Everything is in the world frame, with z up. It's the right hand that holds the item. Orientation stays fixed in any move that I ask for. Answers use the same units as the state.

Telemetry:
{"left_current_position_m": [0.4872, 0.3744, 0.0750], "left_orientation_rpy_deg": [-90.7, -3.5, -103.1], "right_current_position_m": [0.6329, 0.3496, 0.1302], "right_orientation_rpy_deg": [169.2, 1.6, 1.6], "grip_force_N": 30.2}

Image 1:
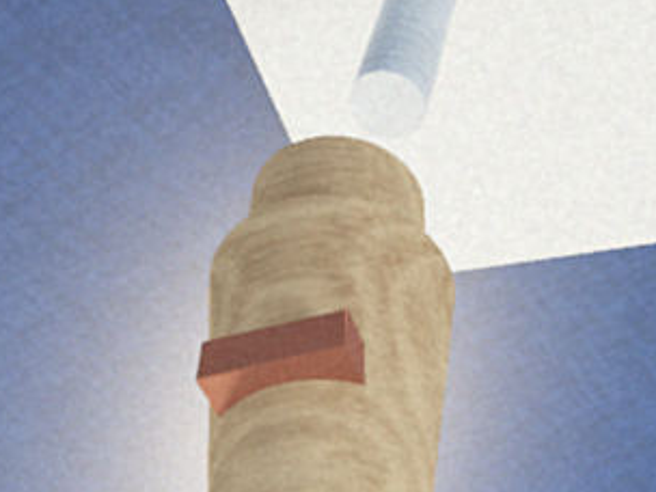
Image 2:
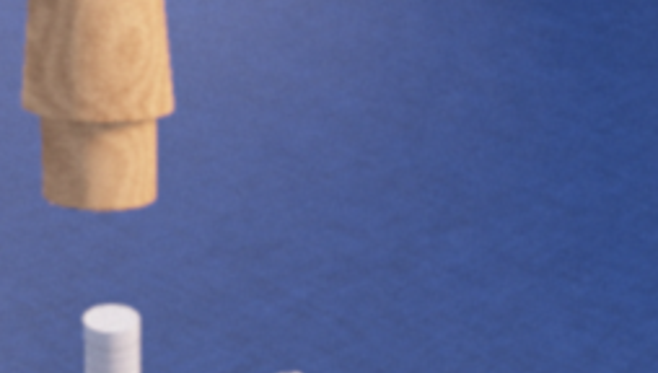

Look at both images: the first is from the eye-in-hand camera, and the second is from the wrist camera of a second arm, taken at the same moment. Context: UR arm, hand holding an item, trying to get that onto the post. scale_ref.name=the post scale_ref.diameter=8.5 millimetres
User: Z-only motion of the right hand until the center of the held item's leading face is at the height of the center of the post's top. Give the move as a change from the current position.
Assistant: [0.0000, 0.0000, -0.0207]
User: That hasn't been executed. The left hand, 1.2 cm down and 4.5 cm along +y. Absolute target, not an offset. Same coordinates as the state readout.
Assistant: [0.4872, 0.4194, 0.0630]
